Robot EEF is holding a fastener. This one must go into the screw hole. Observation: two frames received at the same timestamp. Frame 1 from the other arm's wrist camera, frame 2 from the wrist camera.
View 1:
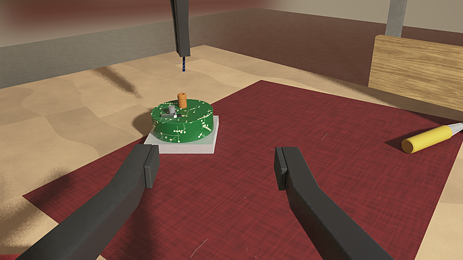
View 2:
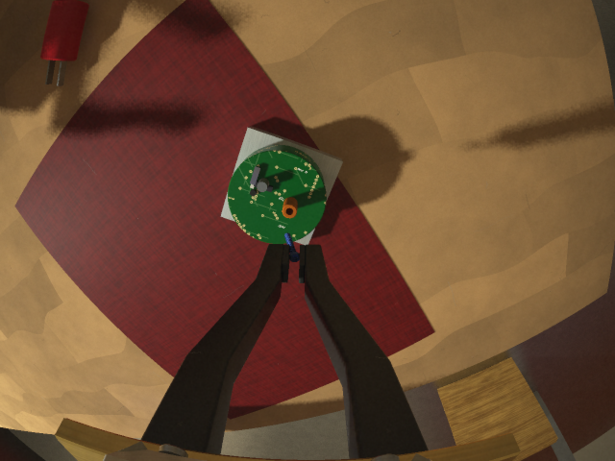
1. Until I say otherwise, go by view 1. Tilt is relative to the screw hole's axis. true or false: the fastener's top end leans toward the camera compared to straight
false
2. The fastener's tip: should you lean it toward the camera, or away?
away
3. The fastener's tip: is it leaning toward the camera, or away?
toward
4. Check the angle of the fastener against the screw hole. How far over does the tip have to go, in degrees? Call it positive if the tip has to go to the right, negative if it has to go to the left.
+6°
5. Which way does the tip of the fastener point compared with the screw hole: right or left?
Left
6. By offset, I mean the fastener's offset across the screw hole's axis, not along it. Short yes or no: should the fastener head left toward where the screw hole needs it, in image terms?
Yes
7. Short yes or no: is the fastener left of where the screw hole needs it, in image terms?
No
